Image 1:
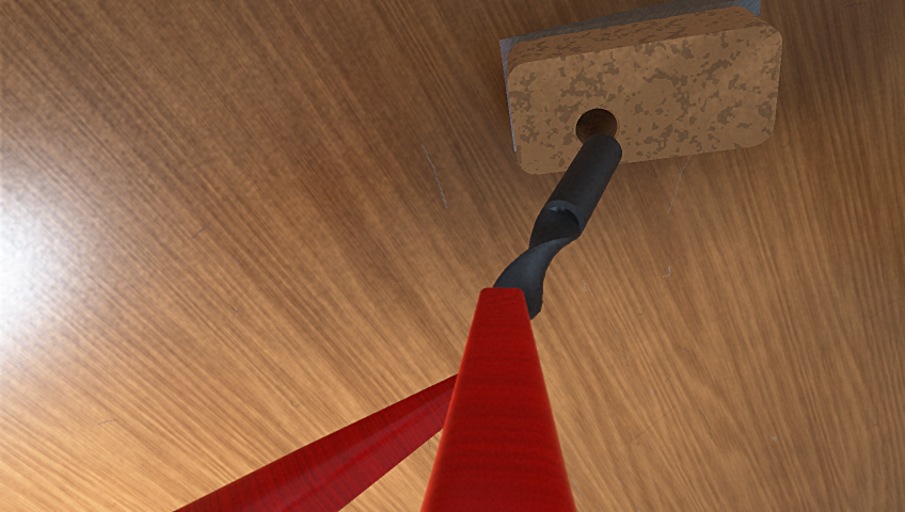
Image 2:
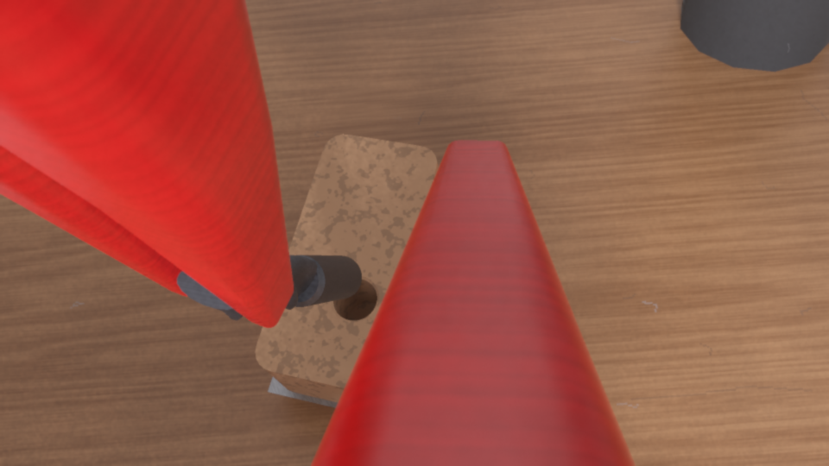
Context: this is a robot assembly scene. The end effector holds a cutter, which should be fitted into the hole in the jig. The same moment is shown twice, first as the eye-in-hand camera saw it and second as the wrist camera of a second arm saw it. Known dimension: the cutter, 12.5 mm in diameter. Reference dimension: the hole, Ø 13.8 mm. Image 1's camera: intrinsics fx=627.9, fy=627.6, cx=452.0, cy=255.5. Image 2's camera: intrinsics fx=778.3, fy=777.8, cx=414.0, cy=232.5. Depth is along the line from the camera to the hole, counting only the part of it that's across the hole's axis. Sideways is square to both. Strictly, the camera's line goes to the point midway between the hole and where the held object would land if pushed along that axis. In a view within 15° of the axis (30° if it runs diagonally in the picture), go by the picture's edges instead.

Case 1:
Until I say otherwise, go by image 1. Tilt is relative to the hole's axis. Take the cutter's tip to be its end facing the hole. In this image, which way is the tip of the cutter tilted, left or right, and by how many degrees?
Right, 22.8 degrees
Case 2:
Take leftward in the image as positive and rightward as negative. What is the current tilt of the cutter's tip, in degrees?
-22.8°
